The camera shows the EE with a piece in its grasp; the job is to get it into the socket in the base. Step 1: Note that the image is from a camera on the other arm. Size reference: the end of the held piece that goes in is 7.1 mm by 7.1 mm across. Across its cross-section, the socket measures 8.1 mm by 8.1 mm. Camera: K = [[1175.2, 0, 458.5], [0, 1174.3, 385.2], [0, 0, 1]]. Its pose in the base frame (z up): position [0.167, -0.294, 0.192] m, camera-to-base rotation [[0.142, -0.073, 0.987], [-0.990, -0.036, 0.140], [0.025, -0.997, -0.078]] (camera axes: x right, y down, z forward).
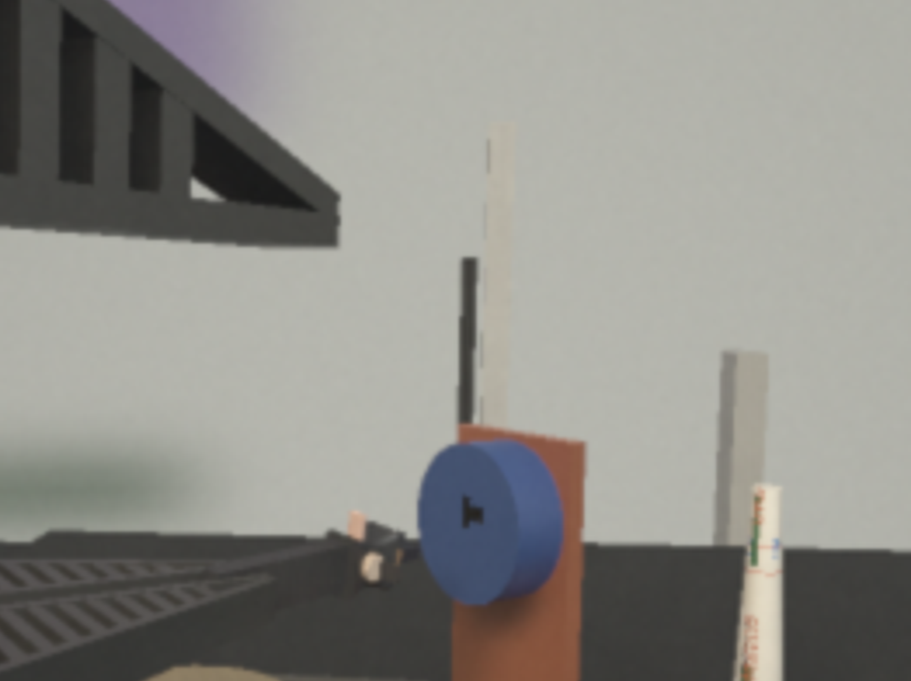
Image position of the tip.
(409, 548)
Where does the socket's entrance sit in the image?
(472, 513)
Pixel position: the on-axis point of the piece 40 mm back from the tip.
(286, 578)
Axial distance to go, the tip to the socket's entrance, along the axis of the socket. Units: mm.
18.7 mm
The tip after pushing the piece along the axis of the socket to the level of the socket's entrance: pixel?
(469, 539)
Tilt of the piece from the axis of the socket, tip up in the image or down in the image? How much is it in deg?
Up, 4 degrees
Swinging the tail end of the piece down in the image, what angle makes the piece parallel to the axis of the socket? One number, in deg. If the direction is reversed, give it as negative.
-4
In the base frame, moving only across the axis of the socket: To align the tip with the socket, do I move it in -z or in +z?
+z
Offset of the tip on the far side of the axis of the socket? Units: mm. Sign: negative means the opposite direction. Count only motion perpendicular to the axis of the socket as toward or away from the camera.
2.4
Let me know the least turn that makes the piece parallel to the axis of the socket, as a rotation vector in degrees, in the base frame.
[0, 0, -13]
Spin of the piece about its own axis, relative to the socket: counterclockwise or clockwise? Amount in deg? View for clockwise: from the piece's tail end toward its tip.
Hard to tell from this view: somewhere between 48 degrees clockwise and 2 degrees clockwise. A closer look or another angle would help.
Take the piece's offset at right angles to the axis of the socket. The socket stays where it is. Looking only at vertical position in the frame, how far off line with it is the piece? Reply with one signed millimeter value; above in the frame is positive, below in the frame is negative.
-6.2 mm
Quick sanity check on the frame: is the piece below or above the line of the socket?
Below
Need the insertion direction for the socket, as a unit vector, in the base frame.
[0.73, -0.68, 0.00]
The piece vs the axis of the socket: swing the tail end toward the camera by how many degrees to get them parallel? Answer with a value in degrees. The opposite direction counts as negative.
-12
